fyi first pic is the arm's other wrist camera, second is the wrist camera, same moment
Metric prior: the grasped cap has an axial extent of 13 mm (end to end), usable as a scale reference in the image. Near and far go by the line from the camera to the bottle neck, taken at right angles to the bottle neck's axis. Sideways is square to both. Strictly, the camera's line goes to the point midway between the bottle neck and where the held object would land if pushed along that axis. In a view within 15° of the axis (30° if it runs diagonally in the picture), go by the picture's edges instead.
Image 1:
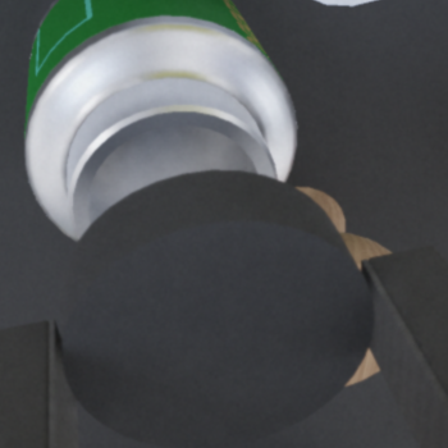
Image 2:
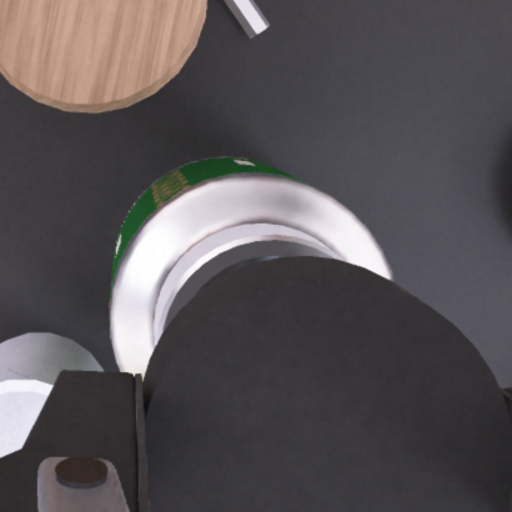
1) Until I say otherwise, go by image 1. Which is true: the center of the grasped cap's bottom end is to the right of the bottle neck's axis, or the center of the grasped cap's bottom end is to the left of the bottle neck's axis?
Right
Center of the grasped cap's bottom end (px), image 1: [203, 290]
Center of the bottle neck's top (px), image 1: [174, 203]
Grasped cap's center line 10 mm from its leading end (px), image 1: [215, 335]
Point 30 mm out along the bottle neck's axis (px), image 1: [202, 310]
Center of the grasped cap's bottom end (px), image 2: [301, 417]
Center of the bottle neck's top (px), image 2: [272, 349]
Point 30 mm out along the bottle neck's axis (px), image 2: [316, 427]
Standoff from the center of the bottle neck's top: 26 mm
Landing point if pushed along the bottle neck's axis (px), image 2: [265, 352]
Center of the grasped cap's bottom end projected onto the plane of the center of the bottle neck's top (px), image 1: [179, 200]
